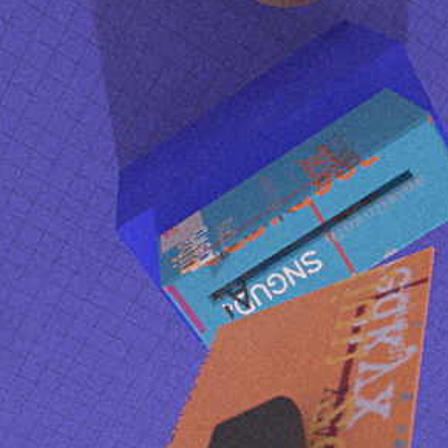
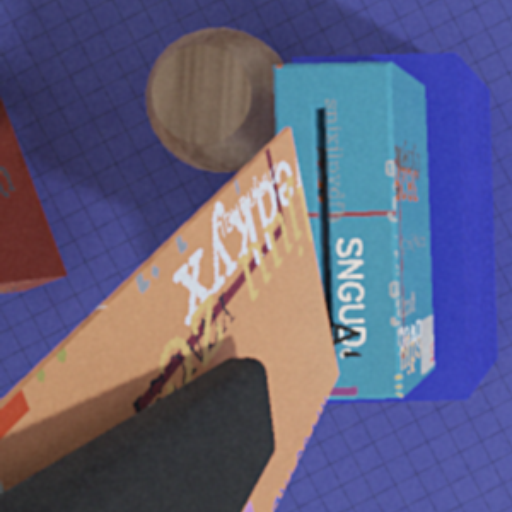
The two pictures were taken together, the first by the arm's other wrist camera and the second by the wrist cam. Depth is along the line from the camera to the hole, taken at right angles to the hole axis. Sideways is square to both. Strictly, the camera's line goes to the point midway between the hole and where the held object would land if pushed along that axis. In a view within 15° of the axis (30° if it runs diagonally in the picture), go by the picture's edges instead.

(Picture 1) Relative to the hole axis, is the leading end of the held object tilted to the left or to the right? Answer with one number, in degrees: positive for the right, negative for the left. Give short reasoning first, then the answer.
Leading end at (318, 290)
30 mm back along its center line: (291, 379)
If it were straight, that would be at (351, 352)
The difference has a component of 65.4 px to the left
At about 5.29 px/mm, that's 65.4 / 5.29 = 12.4 mm
Its rear end leans asin(12.4 / 30) = 24° that way, so its leading end points to the right
Answer: 24
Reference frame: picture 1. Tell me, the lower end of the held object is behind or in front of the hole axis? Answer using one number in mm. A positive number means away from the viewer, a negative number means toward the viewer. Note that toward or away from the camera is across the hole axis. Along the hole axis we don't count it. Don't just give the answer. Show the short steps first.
Picture 1: leading end at (318, 290), hole at (309, 237)
Picture 2: leading end at (314, 259), hole at (323, 235)
Let g be the gap along the axis, d the offset away from picture 1's camera, and s the offset to the right in picture 1
s ≈ -4.1 mm
In picture 1 it looks 10.9 mm out along the axis: 0.38 g + 0.92 d + 0.03 s = 10.9
In picture 2 it looks 2.0 mm out along the axis: 0.31 g - 0.94 d - 0.1 s = 2.0
Solving: g = 18.4 mm, d = 4.4 mm
Answer: 4.4
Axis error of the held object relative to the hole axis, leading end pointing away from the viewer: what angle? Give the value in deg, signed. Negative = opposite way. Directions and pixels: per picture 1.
-1
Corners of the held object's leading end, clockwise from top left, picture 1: (223, 324), (426, 248), (428, 251), (225, 327)
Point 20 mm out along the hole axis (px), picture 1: (327, 268)
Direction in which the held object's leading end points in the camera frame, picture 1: [0.26, -0.61, 0.75]
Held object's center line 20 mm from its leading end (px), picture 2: (279, 312)
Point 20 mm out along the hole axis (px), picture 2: (288, 238)
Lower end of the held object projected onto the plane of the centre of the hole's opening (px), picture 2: (343, 254)
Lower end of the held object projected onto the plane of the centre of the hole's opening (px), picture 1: (303, 261)
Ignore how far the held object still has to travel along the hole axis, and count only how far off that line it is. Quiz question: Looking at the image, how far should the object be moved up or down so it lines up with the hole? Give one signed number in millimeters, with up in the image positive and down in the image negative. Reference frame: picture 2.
+4.6 mm
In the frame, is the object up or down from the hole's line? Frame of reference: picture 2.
It's down from the line in the frame.
